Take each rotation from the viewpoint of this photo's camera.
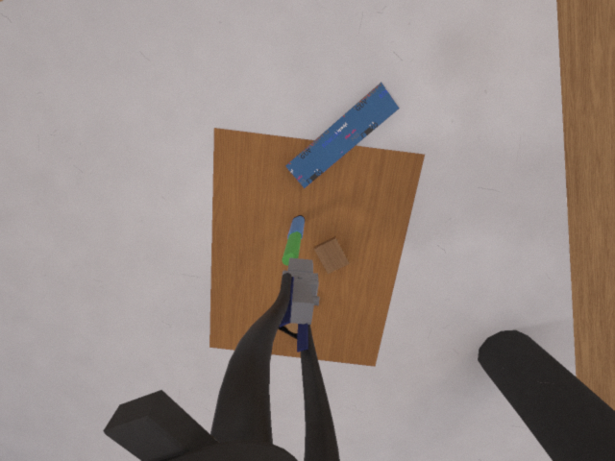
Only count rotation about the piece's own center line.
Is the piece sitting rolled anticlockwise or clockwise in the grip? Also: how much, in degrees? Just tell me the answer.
32° clockwise
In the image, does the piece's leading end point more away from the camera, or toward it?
away
